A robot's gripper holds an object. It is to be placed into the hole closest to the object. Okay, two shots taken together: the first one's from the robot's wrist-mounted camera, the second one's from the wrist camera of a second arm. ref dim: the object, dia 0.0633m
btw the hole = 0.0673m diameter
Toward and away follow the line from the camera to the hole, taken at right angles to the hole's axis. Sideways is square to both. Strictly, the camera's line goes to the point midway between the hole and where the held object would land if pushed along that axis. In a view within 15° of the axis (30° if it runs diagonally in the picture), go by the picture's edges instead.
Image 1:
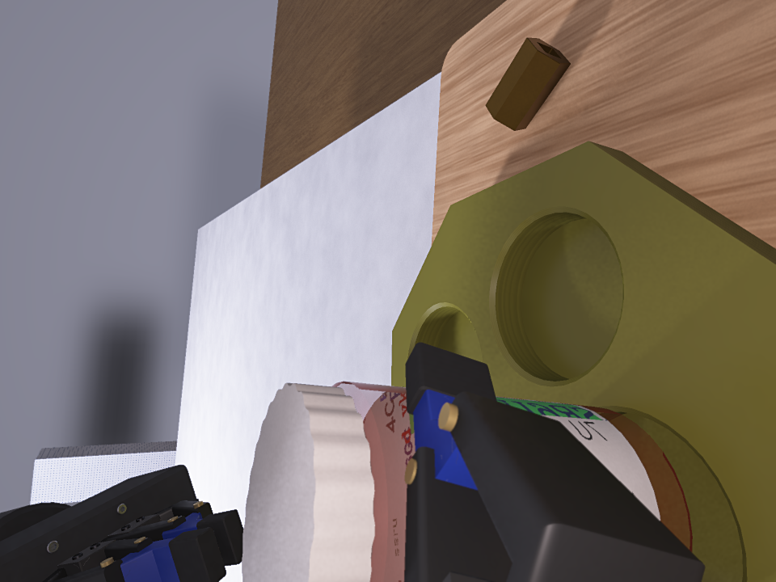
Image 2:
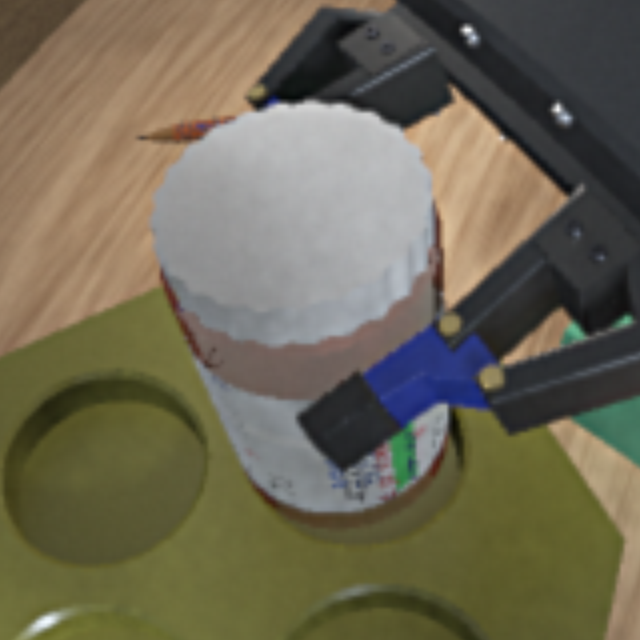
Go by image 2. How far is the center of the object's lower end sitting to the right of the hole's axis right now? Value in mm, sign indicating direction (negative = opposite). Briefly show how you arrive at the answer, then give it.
Leading end at [343, 435], hole at [357, 442]
Gap along the axis ≈ 8.0 mm
Pushed straight in, it lands at [343, 447]
Its miss has a component of 13.9 px to the left
Scale that way ≈ 3.21 px/mm
Offset = 13.9 / 3.21 = 4.3 mm
Answer: -4.3
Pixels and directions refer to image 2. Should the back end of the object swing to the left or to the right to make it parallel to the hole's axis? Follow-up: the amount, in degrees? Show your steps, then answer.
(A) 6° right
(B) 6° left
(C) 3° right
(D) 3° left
Leading end at [343, 435]
50 mm back along its center line: [322, 343]
If it were straight, that would be at [341, 342]
The difference has a component of 19.3 px to the left
At about 3.9 px/mm, that's 19.3 / 3.9 = 4.9 mm
Its back end leans asin(4.9 / 50) = 6° that way, so its leading end points to the right
Answer: A
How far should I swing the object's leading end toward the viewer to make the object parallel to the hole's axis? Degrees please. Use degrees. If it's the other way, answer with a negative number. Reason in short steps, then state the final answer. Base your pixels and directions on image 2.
Leading end at [343, 435]
50 mm back along its center line: [322, 343]
If it were straight, that would be at [341, 342]
The difference has a component of 0.3 px away from the viewer
At about 3.22 px/mm, that's 0.3 / 3.22 = 0.1 mm
Its back end leans asin(0.1 / 50) = 0° that way
Answer: 0
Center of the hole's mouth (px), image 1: [625, 520]
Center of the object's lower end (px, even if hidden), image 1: [599, 508]
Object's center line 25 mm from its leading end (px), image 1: [539, 510]
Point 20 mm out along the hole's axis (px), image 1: [580, 529]
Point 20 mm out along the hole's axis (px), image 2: [357, 410]
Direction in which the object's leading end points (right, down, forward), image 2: [0.13, 0.47, 0.87]
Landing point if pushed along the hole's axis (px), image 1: [616, 506]
